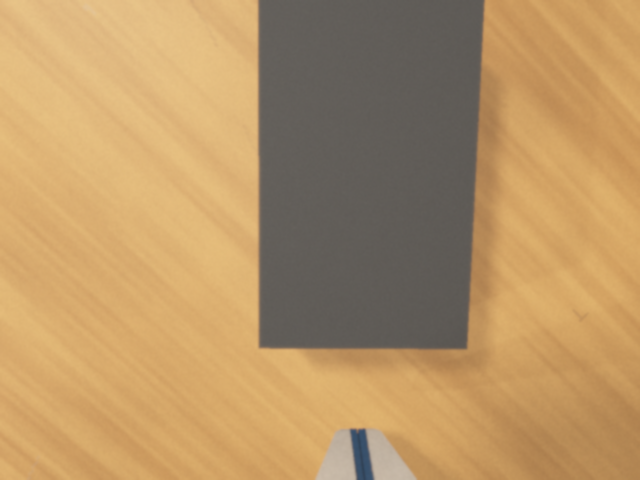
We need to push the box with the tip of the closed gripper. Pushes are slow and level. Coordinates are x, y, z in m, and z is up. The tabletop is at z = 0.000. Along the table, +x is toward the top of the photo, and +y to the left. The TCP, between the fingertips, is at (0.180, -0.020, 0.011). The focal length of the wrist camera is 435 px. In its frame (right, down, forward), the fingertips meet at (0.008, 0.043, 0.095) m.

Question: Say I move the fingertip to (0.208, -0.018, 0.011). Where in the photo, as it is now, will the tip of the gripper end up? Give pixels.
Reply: (350, 309)

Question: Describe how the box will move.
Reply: It slides along with almost no turn.
